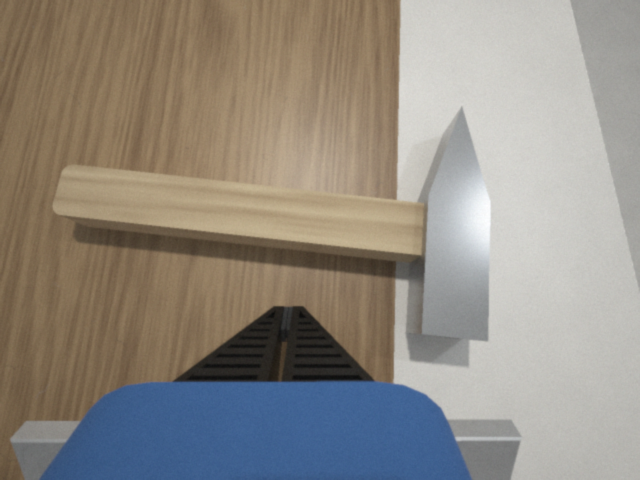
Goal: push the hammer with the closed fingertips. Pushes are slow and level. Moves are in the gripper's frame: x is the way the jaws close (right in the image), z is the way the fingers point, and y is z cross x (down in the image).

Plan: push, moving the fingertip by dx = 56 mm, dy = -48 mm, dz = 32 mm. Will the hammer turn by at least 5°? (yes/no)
yes
